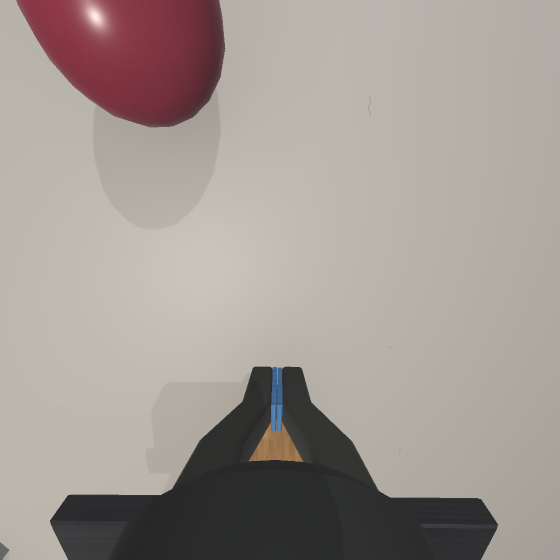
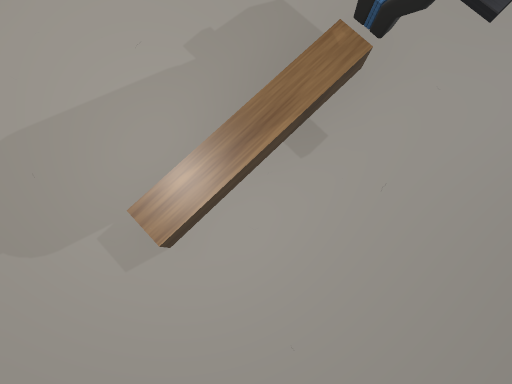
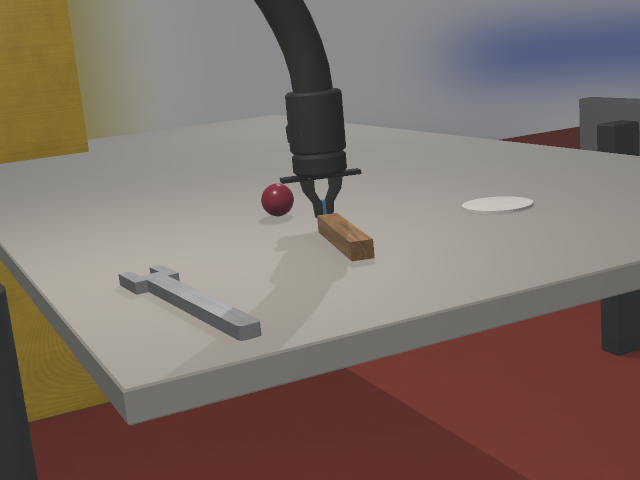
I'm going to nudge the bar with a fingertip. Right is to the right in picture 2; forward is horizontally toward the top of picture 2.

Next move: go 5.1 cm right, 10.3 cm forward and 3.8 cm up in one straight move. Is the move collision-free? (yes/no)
yes
